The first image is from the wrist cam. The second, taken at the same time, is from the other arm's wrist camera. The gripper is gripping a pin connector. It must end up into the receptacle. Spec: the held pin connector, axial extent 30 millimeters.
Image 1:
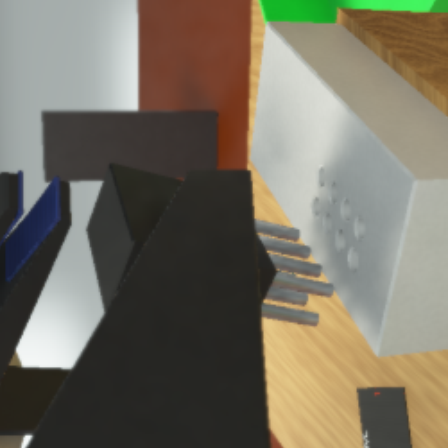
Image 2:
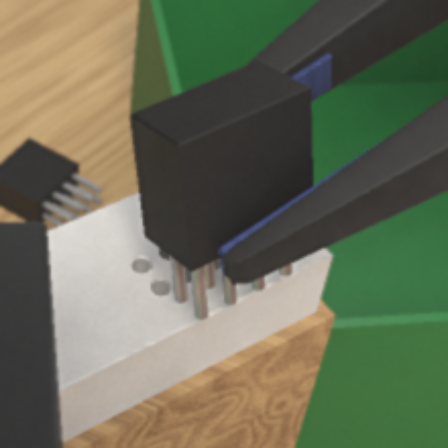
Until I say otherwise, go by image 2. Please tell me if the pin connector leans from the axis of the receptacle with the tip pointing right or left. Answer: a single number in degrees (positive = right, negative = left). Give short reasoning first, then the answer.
Tip at x=234, y=285
30 mm back along its center line: x=220, y=101
If it were straight, that would be at x=265, y=131
The difference has a component of 49.1 px left
At about 7.82 px/mm, that's 49.1 / 7.82 = 6.3 mm
Its tail end leans asin(6.3 / 30) = 12° that way, so its tip points right
Final answer: 12

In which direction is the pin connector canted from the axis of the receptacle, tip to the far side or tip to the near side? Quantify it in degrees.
11° to the near side

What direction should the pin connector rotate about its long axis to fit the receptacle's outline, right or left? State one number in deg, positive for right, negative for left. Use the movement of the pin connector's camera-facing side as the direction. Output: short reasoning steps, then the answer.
Across its tip, its midline runs from x=187, y=309 to x=279, y=262
Matched to the receptacle, that would run from x=187, y=309 to x=279, y=262
So it's rolled about 0°
Final answer: 0

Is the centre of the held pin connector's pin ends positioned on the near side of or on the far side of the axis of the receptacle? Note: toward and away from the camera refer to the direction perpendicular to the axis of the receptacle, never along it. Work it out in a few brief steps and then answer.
Image 2: tip at x=234, y=285, receptacle at x=192, y=256
Image 1: tip at x=306, y=275, receptacle at x=336, y=216
Let g be the gap along the axis, d the offset away from image 2's camera, and s the offset to the right in image 2
s ≈ 6.8 mm
In image 2 it looks -3.2 mm out along the axis: 0.67 g + 0.74 d - 0.02 s = -3.2
In image 1 it looks 4.9 mm out along the axis: 0.92 g - 0.37 d - 0.1 s = 4.9
Solving: g = 3.2 mm, d = -7.1 mm
Final answer: Near side

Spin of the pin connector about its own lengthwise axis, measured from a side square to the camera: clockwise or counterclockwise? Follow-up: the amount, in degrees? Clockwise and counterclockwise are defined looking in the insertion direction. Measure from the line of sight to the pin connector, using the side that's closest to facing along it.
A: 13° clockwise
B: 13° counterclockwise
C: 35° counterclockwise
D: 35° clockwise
C
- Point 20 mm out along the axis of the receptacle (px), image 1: x=200, y=223
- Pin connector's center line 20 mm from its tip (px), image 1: x=180, y=249
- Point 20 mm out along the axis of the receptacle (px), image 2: x=207, y=160
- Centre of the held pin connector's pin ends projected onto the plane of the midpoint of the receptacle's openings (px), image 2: x=231, y=299
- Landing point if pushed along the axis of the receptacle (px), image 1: x=325, y=274
